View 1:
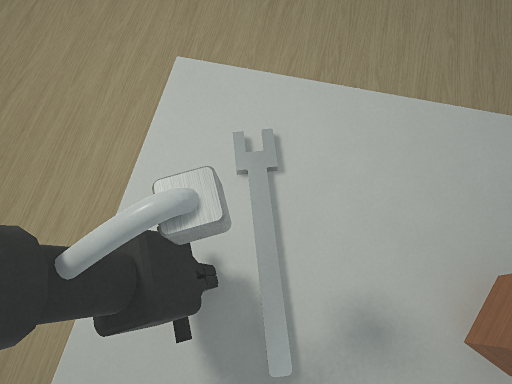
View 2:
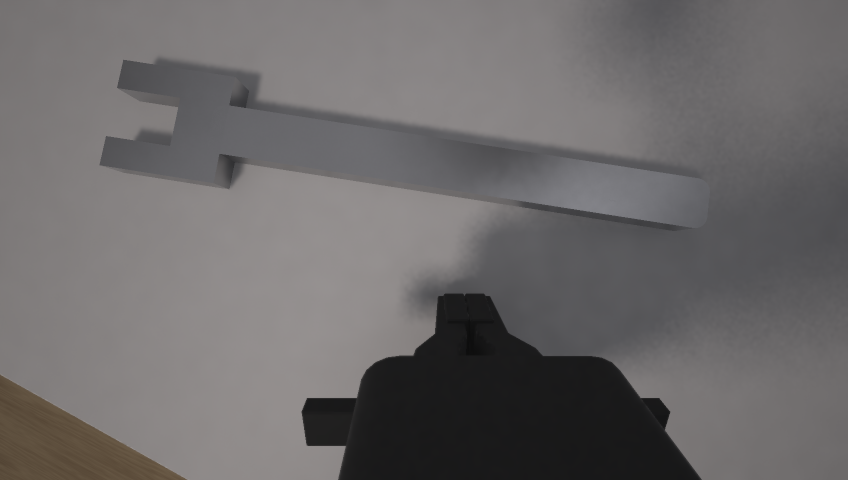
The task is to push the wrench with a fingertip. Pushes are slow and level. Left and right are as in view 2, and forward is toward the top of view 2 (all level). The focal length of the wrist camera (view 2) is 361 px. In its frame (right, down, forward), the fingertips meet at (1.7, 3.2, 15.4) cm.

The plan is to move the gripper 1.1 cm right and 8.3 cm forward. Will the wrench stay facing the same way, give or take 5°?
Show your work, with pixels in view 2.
The push goes from (463, 316) to (486, 125).
In view 2, it goes mostly up.
The center of mass is at (381, 158).
The push's line passes right of the center of mass.
Pushing up, right of the center of mass, turns it counterclockwise.
Answer: No
